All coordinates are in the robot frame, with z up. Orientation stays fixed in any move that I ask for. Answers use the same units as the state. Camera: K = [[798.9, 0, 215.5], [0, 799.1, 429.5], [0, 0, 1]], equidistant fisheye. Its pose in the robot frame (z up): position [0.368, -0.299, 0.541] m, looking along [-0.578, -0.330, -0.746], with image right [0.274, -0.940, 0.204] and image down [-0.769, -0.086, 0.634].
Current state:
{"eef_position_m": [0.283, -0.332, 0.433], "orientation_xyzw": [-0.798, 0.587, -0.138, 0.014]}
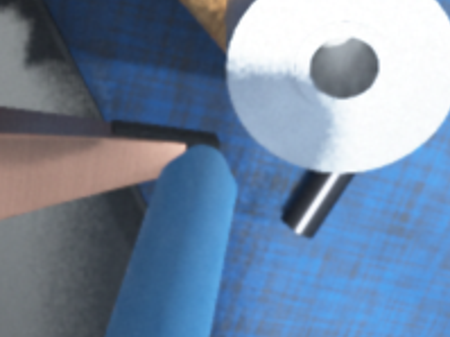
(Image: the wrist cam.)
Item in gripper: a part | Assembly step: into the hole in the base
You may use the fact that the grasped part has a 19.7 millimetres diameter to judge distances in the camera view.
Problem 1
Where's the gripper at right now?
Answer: [0.283, -0.332, 0.433]
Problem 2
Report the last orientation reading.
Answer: [-0.798, 0.587, -0.138, 0.014]
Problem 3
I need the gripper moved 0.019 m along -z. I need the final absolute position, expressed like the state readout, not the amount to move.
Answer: [0.283, -0.332, 0.414]
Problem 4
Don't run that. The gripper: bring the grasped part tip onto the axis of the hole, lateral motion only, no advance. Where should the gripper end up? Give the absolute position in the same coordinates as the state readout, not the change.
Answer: [0.308, -0.364, 0.443]
